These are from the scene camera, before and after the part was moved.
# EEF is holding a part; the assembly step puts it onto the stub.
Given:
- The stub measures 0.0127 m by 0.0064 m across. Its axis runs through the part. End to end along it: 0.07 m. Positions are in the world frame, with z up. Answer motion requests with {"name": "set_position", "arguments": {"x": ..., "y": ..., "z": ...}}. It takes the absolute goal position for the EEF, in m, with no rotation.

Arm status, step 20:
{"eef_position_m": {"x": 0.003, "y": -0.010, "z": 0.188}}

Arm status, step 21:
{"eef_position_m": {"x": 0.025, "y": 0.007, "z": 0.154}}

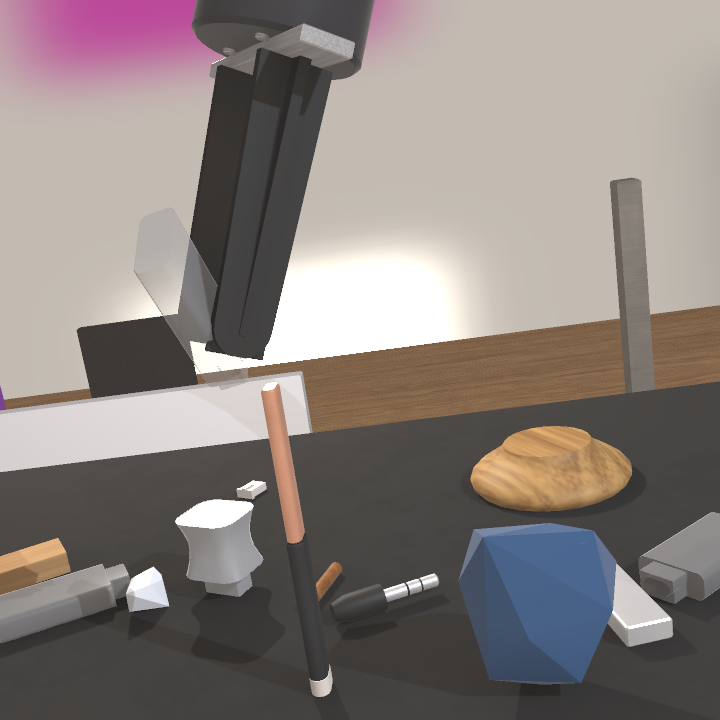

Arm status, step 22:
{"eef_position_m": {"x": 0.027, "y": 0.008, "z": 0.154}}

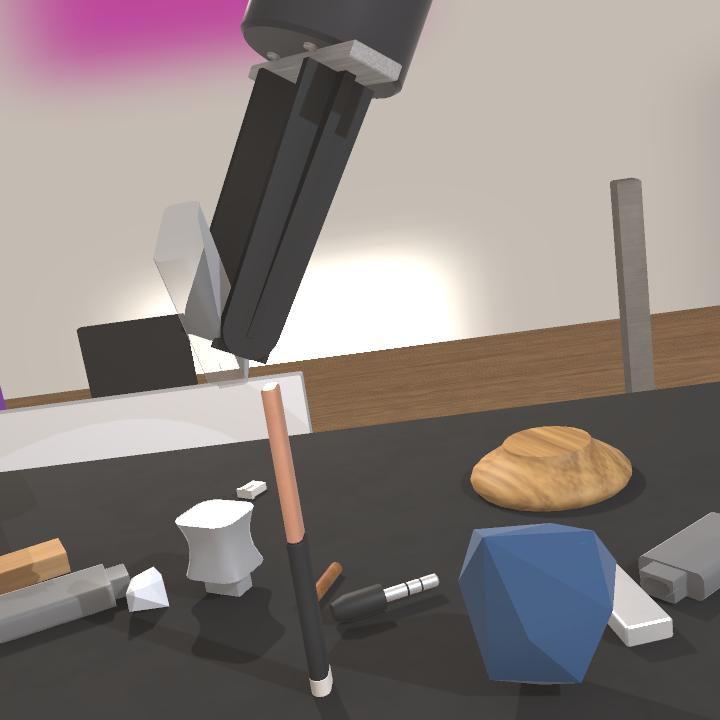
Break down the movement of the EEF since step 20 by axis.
{"x": 0.024, "y": 0.018, "z": -0.034}
